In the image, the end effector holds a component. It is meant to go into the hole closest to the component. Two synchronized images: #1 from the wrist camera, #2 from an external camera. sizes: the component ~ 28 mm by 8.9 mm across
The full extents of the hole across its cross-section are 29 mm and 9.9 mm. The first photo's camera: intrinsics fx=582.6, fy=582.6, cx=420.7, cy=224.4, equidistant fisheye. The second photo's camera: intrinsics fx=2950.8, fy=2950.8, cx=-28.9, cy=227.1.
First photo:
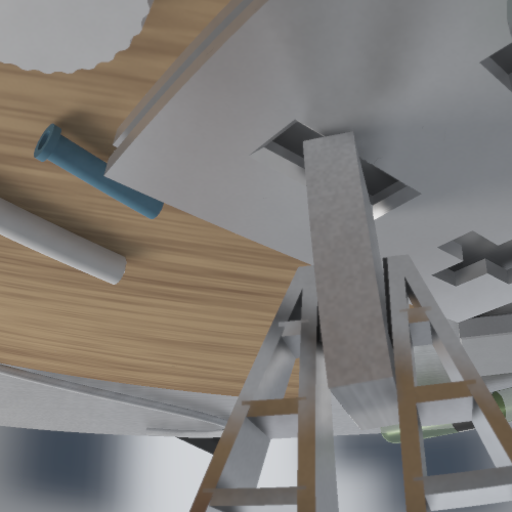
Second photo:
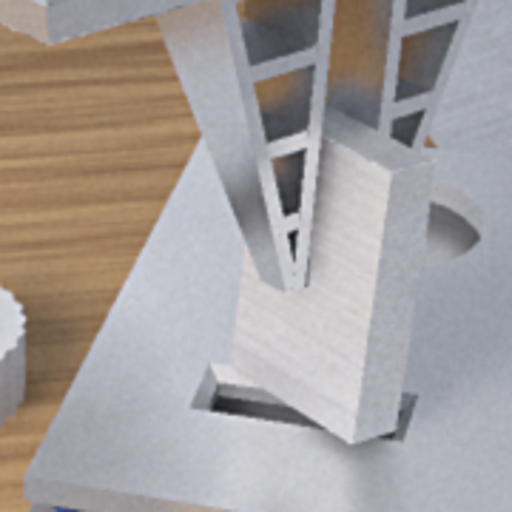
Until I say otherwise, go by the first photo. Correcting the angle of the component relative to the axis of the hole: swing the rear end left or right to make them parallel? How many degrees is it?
6 deg left
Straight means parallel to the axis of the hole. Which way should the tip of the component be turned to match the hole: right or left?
Right
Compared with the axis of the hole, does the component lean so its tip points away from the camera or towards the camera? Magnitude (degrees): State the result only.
2 deg away
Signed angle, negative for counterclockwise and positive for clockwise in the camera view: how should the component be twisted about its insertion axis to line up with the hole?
-37°
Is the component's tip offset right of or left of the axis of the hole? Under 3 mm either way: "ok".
ok
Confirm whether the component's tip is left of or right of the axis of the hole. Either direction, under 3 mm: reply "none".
none
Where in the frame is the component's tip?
(341, 182)
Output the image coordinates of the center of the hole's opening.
(338, 175)
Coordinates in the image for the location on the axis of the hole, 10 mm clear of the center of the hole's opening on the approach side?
(338, 219)
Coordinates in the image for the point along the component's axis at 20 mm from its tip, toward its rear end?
(354, 273)
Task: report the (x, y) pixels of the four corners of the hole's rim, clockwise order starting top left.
(262, 155), (296, 129), (408, 194), (373, 213)
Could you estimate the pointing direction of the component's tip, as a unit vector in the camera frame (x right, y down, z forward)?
[-0.18, -0.83, 0.53]
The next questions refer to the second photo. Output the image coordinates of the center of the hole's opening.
(304, 401)
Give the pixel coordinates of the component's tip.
(311, 399)
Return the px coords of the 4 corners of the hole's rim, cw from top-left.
(219, 371), (403, 399), (392, 433), (204, 403)
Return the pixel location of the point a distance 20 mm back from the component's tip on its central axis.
(327, 281)
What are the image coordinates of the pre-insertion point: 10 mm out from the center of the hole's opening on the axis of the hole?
(307, 345)
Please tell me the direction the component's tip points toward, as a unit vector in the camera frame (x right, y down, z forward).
[-0.07, 0.91, 0.41]
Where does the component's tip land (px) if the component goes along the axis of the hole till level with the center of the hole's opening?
(311, 404)
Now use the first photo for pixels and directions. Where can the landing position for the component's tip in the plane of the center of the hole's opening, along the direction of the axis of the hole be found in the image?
(341, 179)
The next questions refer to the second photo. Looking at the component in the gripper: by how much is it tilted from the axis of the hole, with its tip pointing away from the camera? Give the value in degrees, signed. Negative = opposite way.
-5
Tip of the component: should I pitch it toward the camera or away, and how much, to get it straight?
Away, 5°
